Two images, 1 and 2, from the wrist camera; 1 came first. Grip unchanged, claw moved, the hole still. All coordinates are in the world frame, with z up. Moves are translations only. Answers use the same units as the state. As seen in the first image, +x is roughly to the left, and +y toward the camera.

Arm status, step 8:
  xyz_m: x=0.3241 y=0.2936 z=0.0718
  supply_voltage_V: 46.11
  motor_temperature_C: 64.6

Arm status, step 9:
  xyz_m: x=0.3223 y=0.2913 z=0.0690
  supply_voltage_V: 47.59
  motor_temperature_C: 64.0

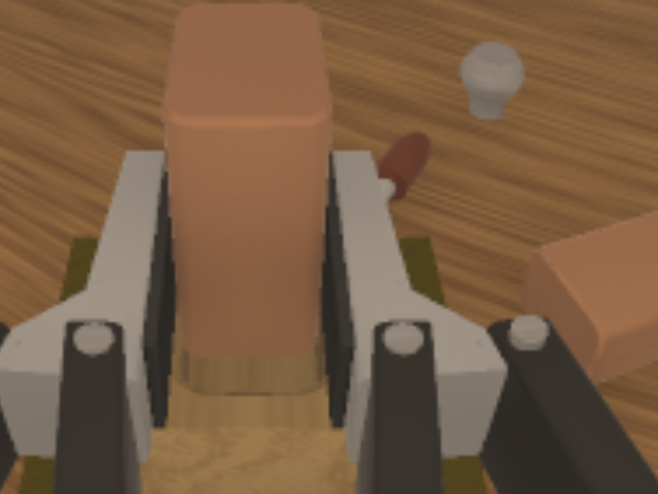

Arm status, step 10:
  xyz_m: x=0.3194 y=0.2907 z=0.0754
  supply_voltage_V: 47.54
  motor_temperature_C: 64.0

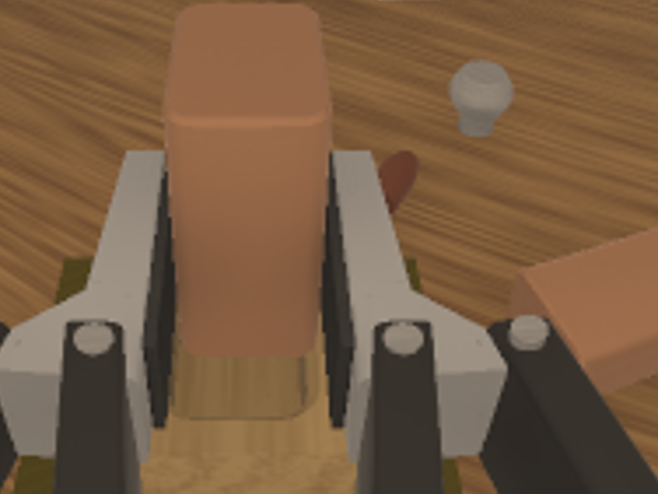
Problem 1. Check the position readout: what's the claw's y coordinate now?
0.2907 m
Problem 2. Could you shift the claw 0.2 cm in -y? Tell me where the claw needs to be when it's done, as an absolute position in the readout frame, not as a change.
x=0.3194 y=0.2887 z=0.0754
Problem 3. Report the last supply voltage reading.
47.54 V
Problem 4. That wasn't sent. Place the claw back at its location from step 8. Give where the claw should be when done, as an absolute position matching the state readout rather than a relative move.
x=0.3241 y=0.2936 z=0.0718
